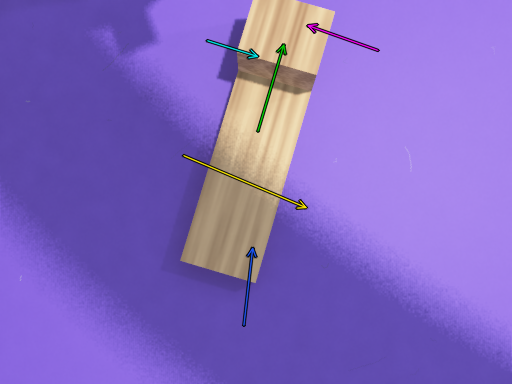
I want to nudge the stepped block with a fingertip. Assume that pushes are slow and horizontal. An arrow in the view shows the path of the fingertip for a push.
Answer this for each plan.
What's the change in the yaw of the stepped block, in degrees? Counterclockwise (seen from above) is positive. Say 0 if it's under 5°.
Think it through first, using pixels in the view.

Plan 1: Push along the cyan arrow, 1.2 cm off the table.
Center of mass: [269, 98]
Path: [207, 40] to [257, 56]
Looking along the push, its line passes 2.4 cm left of the center of mass.
Pushing on the left turns it clockwise.
Answer: -12
